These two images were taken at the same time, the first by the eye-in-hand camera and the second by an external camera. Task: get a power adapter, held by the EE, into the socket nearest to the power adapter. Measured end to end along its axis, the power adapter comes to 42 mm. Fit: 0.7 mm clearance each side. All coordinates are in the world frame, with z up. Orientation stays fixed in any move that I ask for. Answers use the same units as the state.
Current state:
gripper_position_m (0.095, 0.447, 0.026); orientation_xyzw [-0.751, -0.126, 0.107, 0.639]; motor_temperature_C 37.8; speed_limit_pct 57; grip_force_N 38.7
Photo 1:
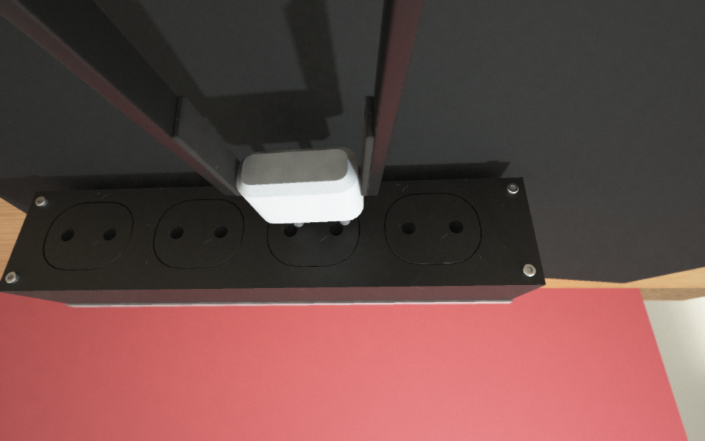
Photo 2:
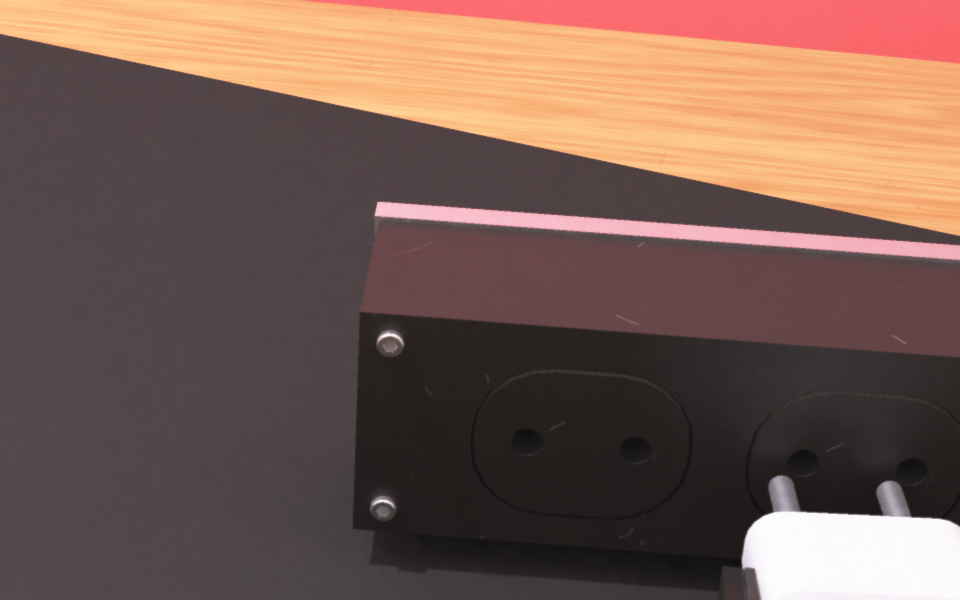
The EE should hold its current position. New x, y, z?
(0.095, 0.447, 0.026)
